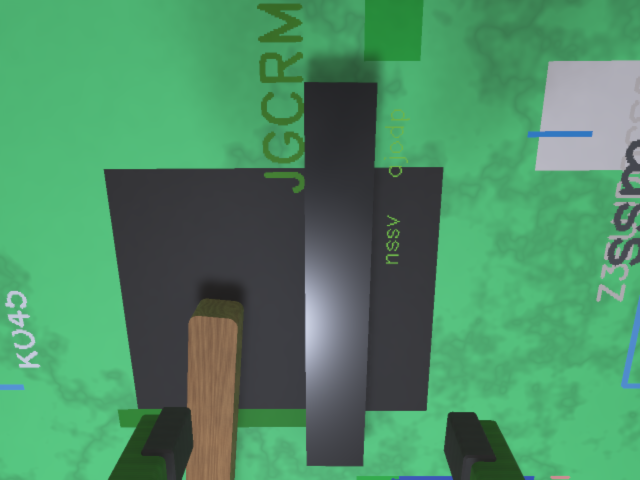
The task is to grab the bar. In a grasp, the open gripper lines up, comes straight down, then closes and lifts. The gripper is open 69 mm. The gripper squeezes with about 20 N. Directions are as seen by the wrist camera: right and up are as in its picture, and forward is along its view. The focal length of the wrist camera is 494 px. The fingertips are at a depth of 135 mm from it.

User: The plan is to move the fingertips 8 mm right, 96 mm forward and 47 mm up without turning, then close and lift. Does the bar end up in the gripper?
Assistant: Yes
